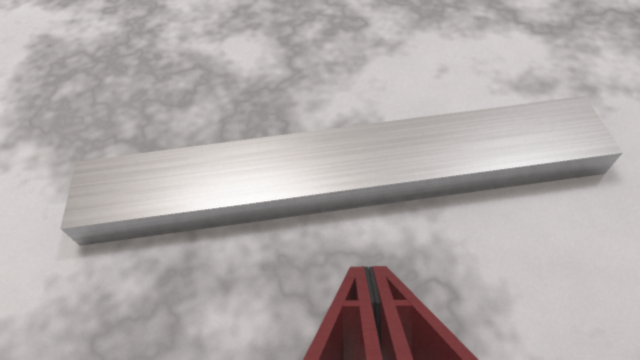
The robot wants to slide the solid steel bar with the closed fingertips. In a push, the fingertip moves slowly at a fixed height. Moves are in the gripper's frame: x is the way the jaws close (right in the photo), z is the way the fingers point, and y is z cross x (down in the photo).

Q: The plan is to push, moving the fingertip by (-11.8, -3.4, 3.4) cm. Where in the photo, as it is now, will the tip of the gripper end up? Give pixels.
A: (68, 175)

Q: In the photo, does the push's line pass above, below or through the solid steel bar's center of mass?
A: Below it

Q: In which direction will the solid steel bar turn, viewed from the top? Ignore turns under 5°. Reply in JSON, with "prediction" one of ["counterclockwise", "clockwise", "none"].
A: {"prediction": "clockwise"}

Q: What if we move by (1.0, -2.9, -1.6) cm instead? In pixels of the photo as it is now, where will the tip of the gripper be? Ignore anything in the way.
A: (408, 216)
